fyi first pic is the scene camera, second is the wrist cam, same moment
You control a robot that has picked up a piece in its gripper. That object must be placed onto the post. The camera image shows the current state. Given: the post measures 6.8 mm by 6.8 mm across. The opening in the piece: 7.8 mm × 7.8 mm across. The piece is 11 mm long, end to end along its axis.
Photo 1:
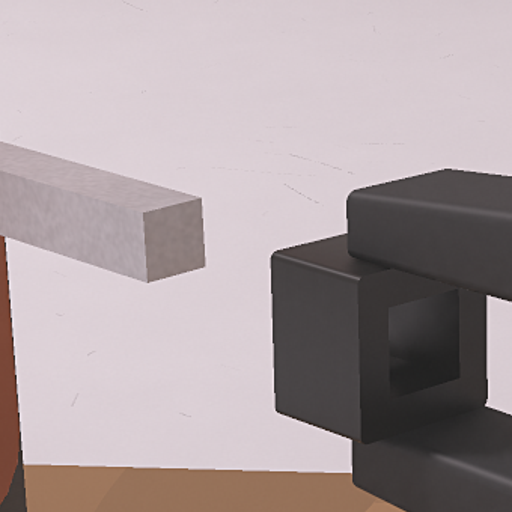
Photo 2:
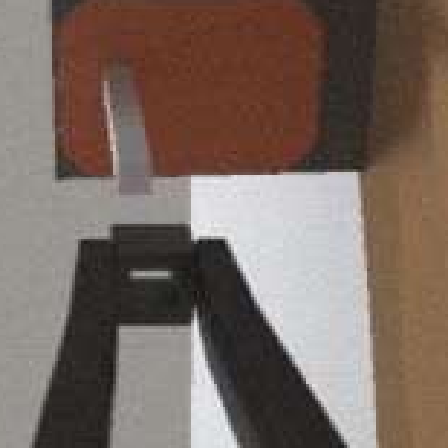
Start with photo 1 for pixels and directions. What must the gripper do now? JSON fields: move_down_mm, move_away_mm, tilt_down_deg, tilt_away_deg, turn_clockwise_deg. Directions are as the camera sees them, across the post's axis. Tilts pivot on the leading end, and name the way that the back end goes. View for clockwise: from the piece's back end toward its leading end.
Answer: {"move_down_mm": -2.2, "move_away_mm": 2.7, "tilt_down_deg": 0, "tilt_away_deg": 0, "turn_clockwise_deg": -1}
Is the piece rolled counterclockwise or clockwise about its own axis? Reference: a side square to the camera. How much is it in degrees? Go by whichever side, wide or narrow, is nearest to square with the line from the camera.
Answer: counterclockwise, 25°
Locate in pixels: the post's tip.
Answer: x=174, y=240
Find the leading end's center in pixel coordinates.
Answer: x=335, y=315
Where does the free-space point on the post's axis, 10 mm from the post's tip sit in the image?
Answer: x=241, y=260
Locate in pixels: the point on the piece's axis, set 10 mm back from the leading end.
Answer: x=414, y=340
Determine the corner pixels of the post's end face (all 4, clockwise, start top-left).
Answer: x=142, y=212, x=201, y=197, x=205, y=267, x=147, y=283
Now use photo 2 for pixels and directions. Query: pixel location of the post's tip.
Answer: x=134, y=179
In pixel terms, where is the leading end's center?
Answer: x=148, y=259
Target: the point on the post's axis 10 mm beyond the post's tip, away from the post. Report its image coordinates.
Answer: x=138, y=201
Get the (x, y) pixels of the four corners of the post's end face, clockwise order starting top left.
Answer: x=117, y=164, x=151, y=163, x=151, y=194, x=117, y=195
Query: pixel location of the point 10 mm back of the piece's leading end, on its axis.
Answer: x=153, y=286
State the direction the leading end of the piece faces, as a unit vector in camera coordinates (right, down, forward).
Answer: [0.00, -0.37, 0.93]
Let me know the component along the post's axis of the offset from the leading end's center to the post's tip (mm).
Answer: 27 mm
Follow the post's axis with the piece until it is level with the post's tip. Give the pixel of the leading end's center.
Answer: x=138, y=195
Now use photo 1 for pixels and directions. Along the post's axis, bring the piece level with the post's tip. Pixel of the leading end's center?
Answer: x=145, y=255
